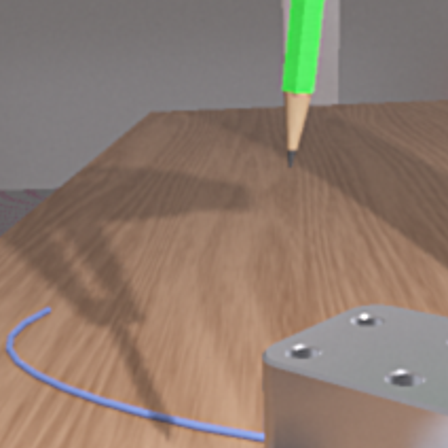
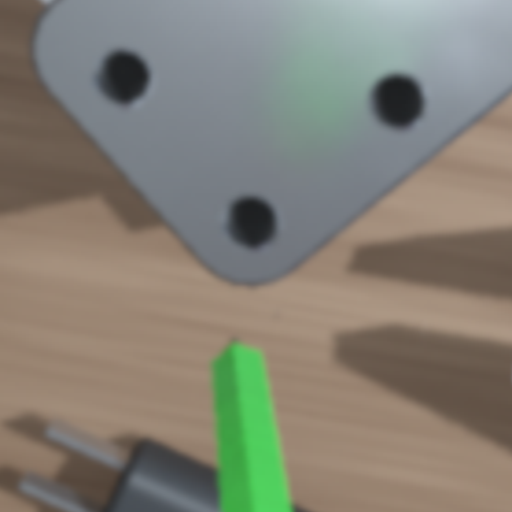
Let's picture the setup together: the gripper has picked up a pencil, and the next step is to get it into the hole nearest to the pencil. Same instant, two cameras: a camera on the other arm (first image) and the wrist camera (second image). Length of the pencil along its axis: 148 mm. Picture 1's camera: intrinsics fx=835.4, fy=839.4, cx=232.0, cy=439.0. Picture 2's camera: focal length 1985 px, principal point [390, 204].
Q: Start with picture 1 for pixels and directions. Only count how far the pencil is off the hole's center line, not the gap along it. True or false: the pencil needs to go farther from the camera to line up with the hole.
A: True

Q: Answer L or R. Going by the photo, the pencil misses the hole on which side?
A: L

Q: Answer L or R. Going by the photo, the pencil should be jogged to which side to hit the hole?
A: R

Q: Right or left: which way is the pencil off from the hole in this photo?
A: It's off to the left.

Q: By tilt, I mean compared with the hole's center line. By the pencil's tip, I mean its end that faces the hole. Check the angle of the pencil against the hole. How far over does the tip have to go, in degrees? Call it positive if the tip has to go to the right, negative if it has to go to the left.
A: +7°

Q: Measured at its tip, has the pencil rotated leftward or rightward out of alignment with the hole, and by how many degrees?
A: Leftward, 7°

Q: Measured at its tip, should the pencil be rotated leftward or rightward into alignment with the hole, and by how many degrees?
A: Rightward, 7°

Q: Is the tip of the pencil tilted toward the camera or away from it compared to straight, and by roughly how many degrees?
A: Away from the camera, 5°
